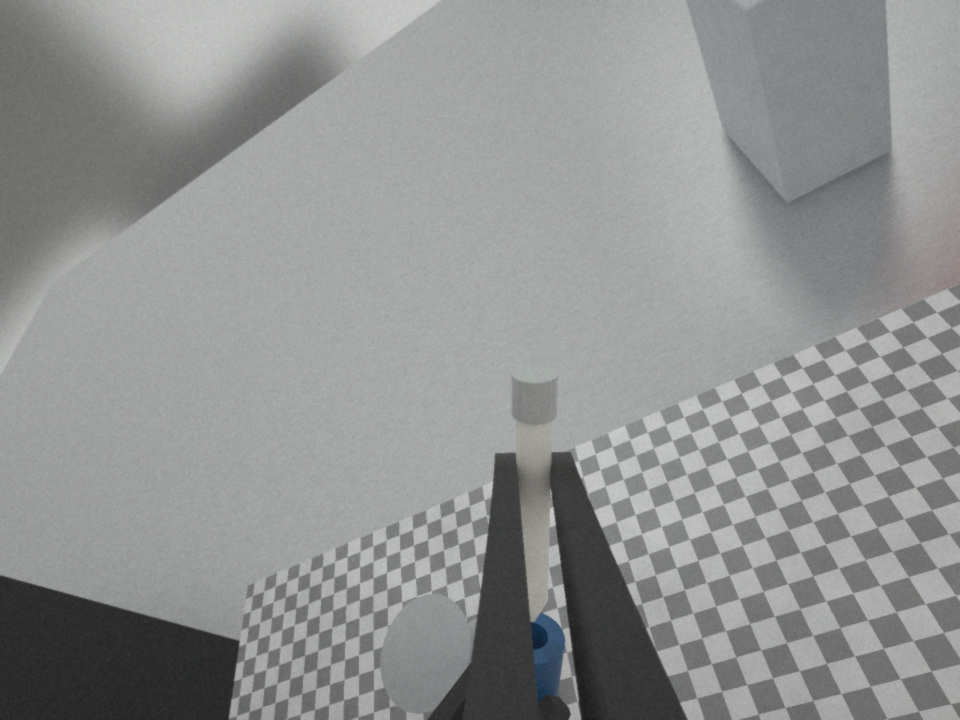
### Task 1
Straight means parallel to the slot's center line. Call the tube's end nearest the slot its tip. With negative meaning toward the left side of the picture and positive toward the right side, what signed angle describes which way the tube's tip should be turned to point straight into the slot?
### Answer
-5°

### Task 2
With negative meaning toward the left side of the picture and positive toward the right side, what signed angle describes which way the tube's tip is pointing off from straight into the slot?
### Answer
+5°

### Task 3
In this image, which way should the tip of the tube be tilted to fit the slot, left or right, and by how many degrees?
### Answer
Left, 5 degrees

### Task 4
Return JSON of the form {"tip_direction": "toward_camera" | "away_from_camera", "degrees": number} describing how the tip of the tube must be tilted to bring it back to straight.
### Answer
{"tip_direction": "toward_camera", "degrees": 4}

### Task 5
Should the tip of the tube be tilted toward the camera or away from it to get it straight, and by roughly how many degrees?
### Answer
Toward the camera, 4°

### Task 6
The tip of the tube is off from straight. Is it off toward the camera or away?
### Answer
away
